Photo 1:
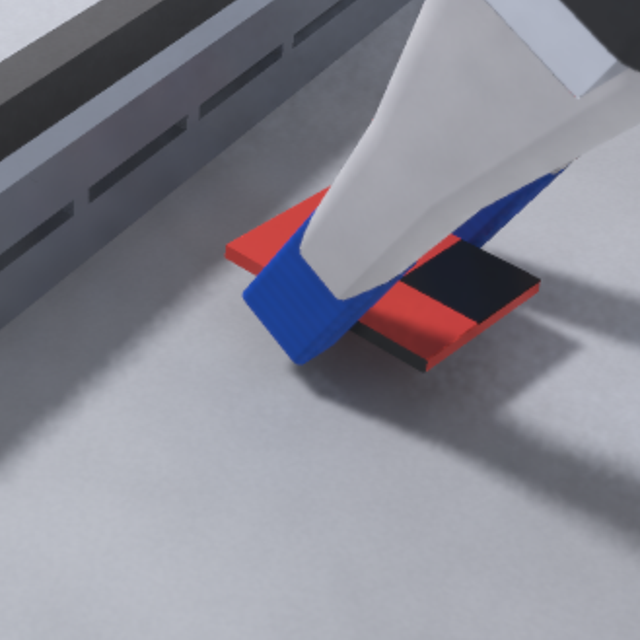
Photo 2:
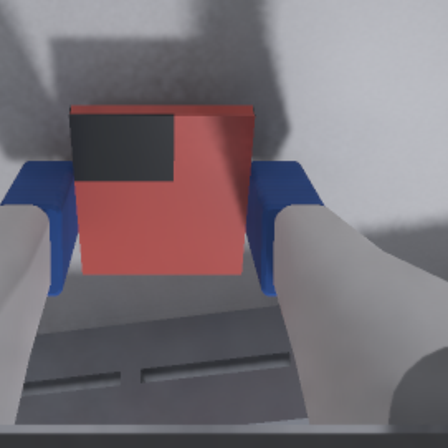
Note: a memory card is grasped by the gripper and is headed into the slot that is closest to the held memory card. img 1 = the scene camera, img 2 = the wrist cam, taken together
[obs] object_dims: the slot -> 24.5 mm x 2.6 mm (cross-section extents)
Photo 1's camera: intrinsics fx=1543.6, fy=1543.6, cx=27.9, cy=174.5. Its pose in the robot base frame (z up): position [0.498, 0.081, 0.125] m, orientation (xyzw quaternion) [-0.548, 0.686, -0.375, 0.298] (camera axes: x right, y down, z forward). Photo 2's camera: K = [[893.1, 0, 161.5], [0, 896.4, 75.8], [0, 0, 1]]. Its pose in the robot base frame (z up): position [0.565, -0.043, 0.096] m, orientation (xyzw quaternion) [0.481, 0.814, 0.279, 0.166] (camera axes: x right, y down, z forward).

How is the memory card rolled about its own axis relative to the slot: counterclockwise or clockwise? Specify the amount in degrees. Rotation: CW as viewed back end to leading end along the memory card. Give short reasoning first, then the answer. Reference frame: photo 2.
Across its leading end, its midline runs from (83, 270) to (241, 270)
Matched to the slot, that would run from (83, 270) to (241, 270)
So it's rolled about 0°
=> 0 degrees
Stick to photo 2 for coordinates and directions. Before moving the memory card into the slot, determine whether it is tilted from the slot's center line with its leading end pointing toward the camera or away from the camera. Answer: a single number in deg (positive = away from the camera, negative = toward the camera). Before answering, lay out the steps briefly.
If it were straight, the memory card would be seen about 41° from end-on
It's seen about 39° from end-on
Its back end leans 41 - 39 = 2° toward the camera, so its leading end points away from the camera
=> 2
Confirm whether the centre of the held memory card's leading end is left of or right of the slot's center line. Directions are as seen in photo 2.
left
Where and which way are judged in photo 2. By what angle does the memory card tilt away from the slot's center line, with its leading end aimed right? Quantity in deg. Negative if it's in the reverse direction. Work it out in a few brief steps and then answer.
Leading end at (162, 270)
30 mm back along its center line: (162, 121)
If it were straight, that would be at (118, 122)
The difference has a component of 42.5 px right
At about 7.62 px/mm, that's 42.5 / 7.62 = 5.6 mm
Its back end leans asin(5.6 / 30) = 11° that way, so its leading end points left
=> -11
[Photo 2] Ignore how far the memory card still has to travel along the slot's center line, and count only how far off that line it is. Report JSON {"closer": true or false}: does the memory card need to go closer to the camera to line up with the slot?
{"closer": true}
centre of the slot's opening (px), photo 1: (139, 157)
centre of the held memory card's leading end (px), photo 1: (284, 216)
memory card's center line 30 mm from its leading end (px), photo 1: (471, 317)
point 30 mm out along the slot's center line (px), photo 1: (332, 233)
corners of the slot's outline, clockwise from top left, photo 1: (88, 188), (187, 114), (186, 129), (88, 204)
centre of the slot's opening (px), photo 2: (214, 367)
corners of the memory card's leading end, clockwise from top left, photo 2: (83, 264), (240, 264), (241, 275), (82, 275)
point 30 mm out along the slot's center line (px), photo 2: (181, 244)
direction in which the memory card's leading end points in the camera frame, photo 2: [0.00, 0.78, 0.62]
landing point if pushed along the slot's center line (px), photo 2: (185, 350)
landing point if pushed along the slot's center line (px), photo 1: (156, 166)
